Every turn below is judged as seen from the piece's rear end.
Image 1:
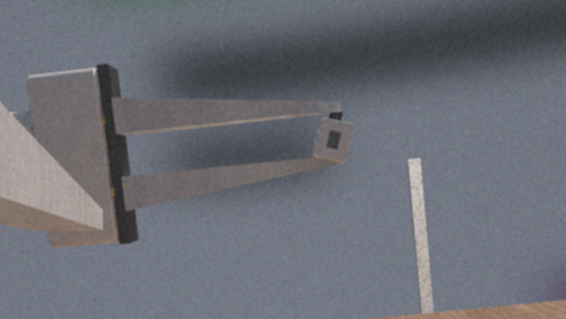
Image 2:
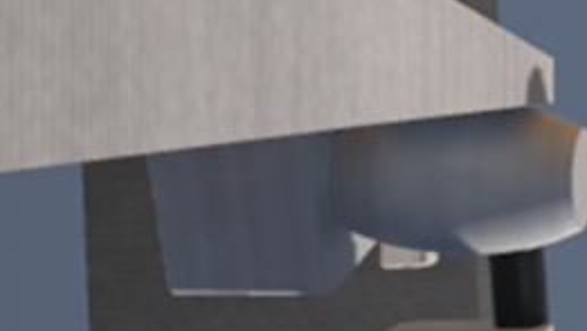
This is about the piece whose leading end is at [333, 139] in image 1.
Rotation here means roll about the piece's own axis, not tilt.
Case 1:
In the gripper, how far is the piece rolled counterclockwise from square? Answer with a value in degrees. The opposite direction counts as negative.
18

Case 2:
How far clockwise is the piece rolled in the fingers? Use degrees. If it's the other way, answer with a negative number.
-18
